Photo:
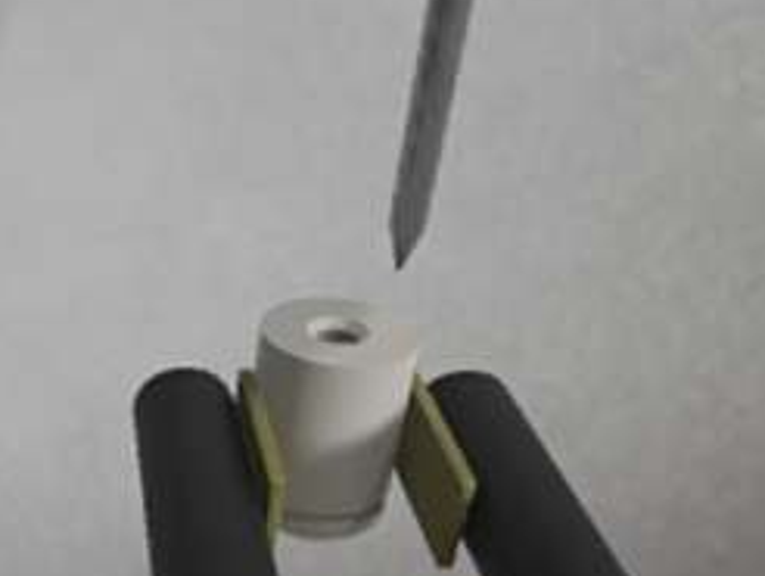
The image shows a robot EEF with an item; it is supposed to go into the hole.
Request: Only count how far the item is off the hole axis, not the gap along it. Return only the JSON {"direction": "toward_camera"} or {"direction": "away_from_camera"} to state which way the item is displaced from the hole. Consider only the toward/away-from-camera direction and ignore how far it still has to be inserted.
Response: {"direction": "away_from_camera"}
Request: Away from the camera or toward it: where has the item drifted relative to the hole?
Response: Away from it
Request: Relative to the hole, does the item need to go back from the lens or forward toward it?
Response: Forward toward the lens, 13.8 mm.
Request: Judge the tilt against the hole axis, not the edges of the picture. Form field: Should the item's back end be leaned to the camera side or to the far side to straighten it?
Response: The back end should be leaned 14° to the far side.
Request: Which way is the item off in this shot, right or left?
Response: It's off to the right.
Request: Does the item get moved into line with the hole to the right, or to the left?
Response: left
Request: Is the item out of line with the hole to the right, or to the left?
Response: right
